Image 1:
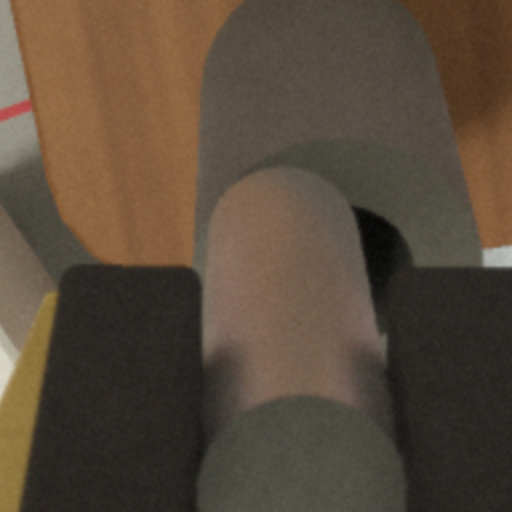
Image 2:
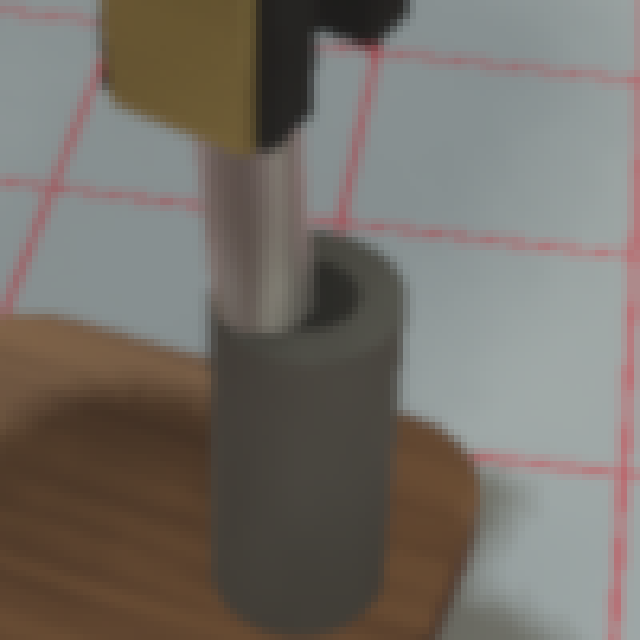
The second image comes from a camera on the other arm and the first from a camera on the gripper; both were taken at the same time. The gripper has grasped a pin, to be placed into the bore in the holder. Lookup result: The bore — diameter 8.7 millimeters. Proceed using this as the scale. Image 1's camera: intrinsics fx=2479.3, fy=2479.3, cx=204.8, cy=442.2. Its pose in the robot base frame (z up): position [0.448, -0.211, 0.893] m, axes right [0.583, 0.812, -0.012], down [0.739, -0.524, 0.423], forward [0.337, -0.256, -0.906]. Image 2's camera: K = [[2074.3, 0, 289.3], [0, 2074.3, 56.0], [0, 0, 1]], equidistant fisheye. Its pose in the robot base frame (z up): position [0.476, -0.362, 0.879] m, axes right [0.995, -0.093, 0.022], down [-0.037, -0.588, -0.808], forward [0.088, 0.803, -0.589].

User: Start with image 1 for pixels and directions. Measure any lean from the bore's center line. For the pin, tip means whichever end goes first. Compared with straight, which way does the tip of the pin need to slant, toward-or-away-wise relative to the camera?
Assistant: Toward the camera
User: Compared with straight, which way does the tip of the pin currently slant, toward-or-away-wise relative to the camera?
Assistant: Away from the camera
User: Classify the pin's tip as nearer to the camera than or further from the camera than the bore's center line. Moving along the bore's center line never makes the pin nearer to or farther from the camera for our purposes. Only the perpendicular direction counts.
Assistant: nearer
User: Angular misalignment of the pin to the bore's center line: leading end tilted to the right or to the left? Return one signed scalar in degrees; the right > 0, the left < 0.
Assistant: -1
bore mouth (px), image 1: (338, 277)
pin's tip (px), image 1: (282, 241)
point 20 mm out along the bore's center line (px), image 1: (353, 425)
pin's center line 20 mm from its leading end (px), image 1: (290, 345)
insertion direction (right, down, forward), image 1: [0.01, -0.42, 0.91]
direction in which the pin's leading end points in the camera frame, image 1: [0.01, -0.33, 0.94]
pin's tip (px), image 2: (264, 300)
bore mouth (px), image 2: (308, 294)
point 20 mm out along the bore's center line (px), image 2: (315, 103)
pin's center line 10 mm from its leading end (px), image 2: (254, 204)
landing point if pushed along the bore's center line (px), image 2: (264, 306)
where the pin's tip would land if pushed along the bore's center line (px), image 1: (282, 237)
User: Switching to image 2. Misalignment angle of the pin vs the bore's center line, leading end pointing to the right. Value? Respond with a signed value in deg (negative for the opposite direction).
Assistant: 5
